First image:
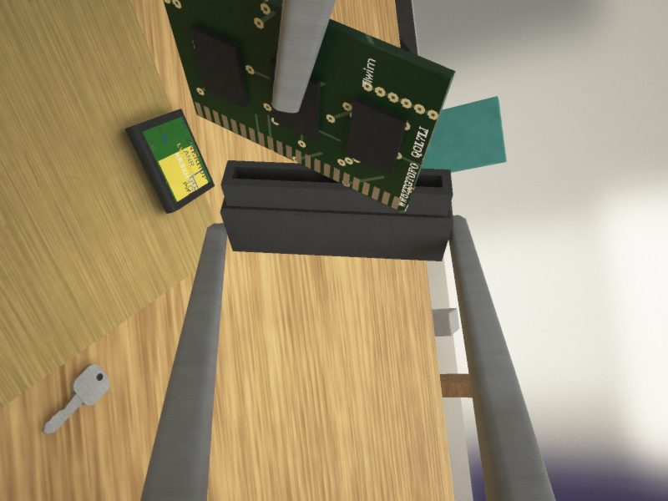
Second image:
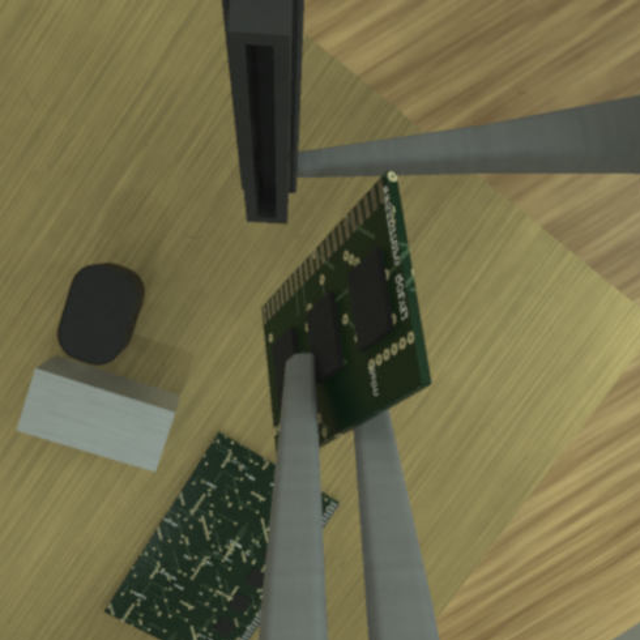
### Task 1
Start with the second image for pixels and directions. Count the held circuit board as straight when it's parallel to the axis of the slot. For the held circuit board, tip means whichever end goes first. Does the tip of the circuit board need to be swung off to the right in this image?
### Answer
Yes.
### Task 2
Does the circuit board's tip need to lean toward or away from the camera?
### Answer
It needs to lean toward the camera.
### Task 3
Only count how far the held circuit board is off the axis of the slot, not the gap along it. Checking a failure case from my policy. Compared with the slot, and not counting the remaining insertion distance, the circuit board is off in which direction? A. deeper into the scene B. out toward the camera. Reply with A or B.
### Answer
A
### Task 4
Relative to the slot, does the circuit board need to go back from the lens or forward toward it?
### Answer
Forward toward the lens, 6.5 mm.
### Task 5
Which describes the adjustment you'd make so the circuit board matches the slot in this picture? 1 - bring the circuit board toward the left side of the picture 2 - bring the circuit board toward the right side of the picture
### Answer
1
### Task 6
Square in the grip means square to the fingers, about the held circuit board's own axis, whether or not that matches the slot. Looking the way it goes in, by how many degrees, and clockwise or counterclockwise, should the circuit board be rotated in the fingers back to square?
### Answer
It should be rotated 29° counterclockwise back to square.
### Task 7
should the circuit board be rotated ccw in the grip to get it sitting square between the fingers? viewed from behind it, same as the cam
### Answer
yes
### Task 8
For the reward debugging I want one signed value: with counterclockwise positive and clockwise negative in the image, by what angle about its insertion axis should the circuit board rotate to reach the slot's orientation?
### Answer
24°
